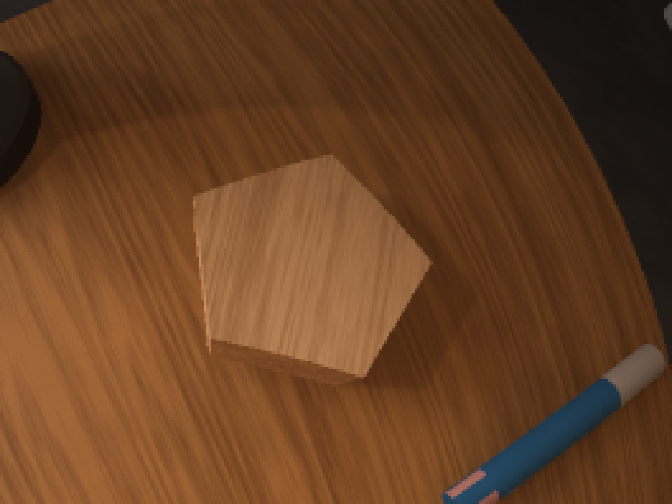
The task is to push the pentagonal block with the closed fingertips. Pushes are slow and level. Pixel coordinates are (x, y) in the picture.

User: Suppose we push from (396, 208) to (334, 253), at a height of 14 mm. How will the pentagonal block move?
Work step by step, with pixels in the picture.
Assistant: In the picture, it goes mostly left.
The center of mass is at (299, 274). Projected to the push's height, it's at (297, 278).
The push's line passes through the center of mass.
Pushing left, through the center of mass, slides it with almost no turn.
Answer: It slides along with almost no turn.
